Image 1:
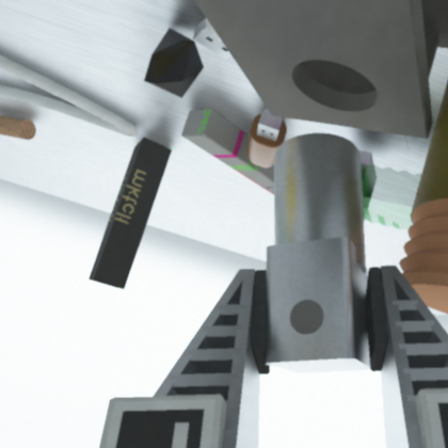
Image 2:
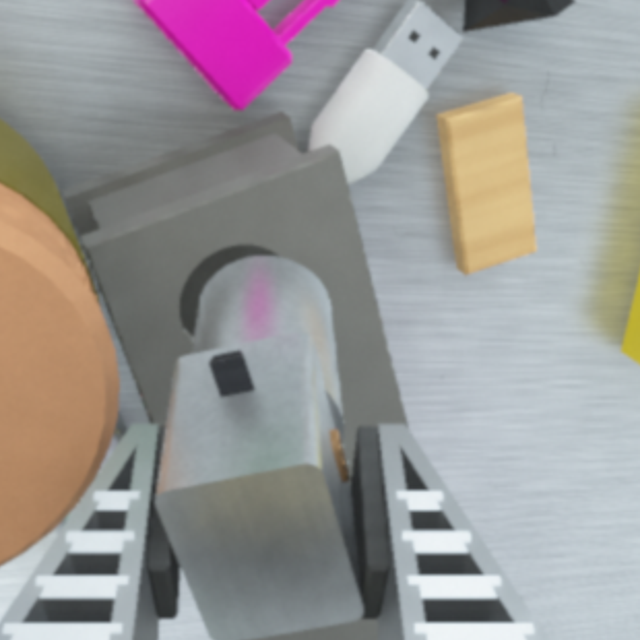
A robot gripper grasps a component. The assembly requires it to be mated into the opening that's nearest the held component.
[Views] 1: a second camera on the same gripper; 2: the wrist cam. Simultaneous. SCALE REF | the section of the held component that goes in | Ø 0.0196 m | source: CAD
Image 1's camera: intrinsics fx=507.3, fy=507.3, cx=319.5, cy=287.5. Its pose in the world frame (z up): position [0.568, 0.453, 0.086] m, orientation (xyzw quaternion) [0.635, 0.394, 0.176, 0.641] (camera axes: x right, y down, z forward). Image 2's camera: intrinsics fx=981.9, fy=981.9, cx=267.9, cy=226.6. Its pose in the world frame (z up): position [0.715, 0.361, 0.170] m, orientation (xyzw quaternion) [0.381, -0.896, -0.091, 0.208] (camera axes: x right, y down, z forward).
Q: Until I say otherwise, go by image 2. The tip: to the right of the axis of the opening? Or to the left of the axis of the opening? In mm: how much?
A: 0 mm
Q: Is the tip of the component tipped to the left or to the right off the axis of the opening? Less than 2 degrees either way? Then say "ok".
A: Right
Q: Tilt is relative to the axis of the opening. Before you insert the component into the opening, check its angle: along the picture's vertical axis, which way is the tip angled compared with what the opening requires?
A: Up
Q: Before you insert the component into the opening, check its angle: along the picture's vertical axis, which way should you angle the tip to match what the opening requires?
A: Down
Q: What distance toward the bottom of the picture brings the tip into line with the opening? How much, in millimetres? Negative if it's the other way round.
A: 5
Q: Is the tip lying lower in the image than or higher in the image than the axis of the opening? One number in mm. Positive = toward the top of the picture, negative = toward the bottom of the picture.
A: 5
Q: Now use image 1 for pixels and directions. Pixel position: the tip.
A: [317, 155]
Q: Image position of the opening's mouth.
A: [334, 87]
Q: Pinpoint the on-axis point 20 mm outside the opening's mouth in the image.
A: [309, 171]
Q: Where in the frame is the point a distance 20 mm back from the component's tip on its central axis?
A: [319, 237]
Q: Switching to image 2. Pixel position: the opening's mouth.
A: [238, 302]
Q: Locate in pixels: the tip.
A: [264, 310]
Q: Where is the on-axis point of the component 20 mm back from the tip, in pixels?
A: [264, 394]
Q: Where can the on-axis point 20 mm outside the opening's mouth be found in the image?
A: [277, 356]
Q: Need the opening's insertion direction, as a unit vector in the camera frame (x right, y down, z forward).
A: [-0.30, -0.32, 0.90]
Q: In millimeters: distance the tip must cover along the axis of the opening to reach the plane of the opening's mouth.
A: 14 mm
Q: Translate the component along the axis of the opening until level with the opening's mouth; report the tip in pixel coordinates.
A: [237, 275]
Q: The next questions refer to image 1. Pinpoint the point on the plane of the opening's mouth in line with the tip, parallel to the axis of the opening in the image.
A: [334, 98]
